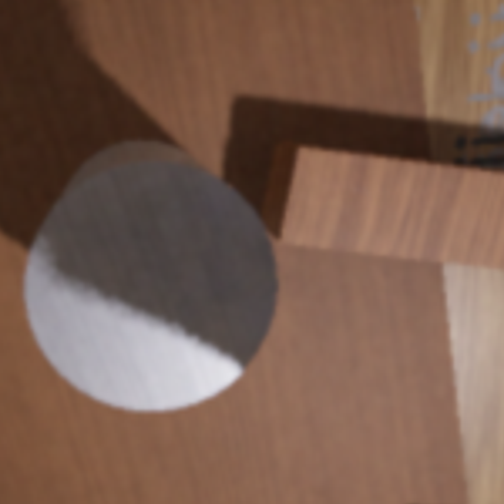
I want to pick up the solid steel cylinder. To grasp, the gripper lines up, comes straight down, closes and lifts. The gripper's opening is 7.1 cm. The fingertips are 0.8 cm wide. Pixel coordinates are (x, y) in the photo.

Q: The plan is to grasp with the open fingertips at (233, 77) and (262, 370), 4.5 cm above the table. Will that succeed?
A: No
